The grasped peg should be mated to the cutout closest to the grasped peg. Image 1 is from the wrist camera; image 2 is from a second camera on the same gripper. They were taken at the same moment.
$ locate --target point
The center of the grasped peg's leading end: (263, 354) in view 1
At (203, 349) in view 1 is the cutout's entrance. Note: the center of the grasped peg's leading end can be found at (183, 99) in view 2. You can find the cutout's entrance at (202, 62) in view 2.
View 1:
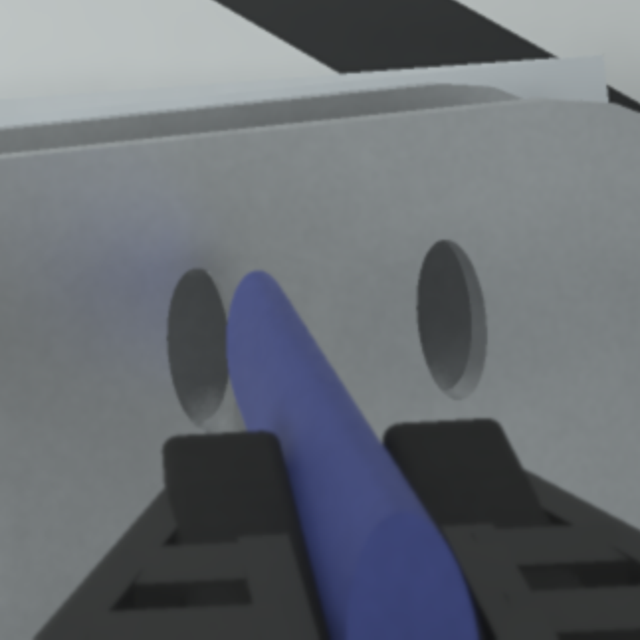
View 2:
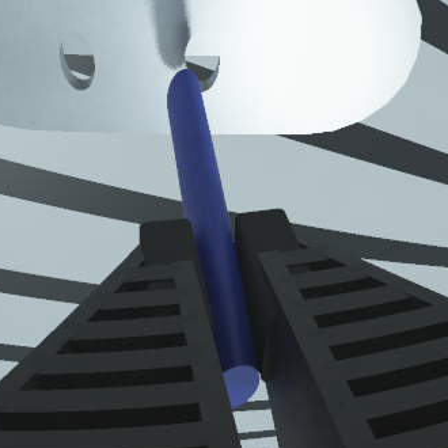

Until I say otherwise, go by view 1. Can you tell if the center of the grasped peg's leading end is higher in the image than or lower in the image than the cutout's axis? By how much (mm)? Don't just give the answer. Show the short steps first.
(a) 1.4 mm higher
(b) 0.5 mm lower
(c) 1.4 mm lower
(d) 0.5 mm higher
Tip at (263, 354), cutout at (203, 349)
Gap along the axis ≈ 7.7 mm
Pushed straight in, it lands at (236, 330)
Its miss has a component of 18.1 px toward the top of the picture
Scale that way ≈ 12.64 px/mm
Offset = 18.1 / 12.64 = 1.4 mm
Final answer: a

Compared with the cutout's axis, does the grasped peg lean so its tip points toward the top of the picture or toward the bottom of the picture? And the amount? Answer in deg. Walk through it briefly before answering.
Tip at (263, 354)
30 mm back along its center line: (335, 503)
If it were straight, that would be at (422, 492)
The difference has a component of 10.6 px toward the bottom of the picture
At about 18.88 px/mm, that's 10.6 / 18.88 = 0.6 mm
Its back end leans asin(0.6 / 30) = 1° that way, so its tip points toward the top of the picture
Final answer: up, 1°

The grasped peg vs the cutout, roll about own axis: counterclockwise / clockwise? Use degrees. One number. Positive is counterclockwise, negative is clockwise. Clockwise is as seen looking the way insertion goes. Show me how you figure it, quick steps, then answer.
Across its tip, its midline runs from (227, 356) to (299, 352)
Matched to the cutout, that would run from (227, 357) to (299, 351)
So it's rolled about 1° clockwise
Final answer: -1

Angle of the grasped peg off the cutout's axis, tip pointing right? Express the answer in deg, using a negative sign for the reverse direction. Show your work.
Tip at (263, 354)
30 mm back along its center line: (335, 503)
If it were straight, that would be at (422, 492)
The difference has a component of 84.6 px left
At about 17.96 px/mm, that's 84.6 / 17.96 = 4.7 mm
Its back end leans asin(4.7 / 30) = 9° that way, so its tip points right
Final answer: 9

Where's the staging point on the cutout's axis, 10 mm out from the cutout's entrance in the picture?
(236, 383)

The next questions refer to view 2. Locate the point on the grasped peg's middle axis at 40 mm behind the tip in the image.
(224, 327)

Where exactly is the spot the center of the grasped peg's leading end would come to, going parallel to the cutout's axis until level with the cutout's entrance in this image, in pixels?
(184, 68)

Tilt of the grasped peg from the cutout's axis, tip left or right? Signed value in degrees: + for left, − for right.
9

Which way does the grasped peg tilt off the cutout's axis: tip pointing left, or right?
left
